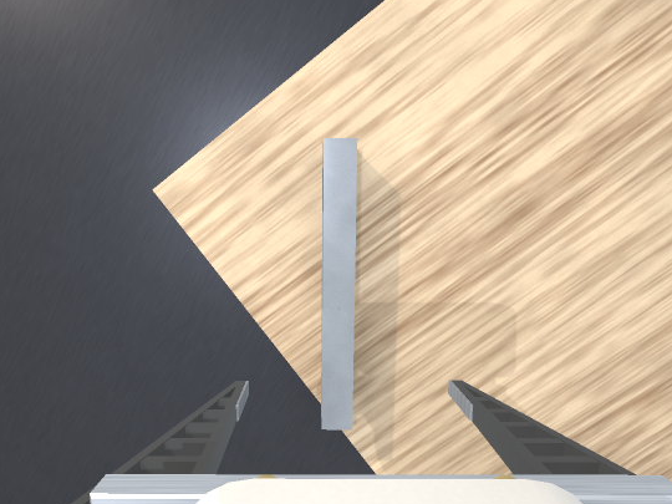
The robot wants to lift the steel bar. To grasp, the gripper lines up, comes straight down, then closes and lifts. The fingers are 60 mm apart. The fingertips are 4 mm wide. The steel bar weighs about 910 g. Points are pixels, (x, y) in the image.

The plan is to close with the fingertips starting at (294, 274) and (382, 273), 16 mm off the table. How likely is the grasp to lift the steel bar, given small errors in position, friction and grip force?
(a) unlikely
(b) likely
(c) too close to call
b
